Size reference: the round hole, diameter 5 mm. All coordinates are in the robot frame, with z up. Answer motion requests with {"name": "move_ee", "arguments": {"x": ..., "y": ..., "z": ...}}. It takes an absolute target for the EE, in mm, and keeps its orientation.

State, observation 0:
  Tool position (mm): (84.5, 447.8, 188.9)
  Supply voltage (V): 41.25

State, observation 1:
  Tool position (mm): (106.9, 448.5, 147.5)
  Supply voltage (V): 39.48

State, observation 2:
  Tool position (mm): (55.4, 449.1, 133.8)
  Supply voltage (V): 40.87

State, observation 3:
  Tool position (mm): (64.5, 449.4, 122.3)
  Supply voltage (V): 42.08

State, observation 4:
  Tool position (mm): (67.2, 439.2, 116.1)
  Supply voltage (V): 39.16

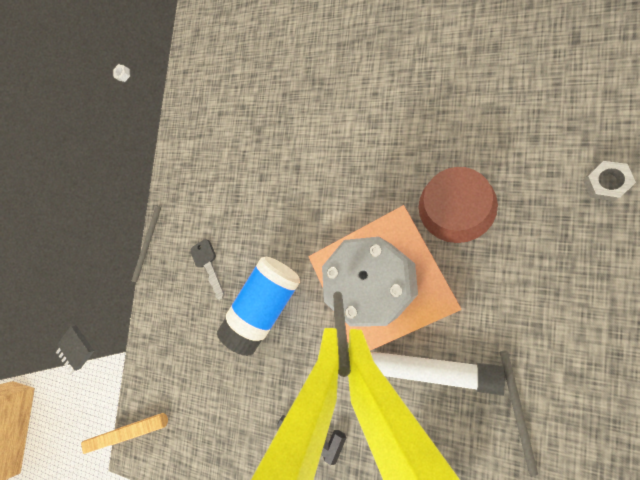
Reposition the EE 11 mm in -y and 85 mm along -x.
{"name": "move_ee", "arguments": {"x": -17.8, "y": 428.2, "z": 116.1}}
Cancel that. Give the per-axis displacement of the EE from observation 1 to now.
(-39.7, -9.3, -31.4)
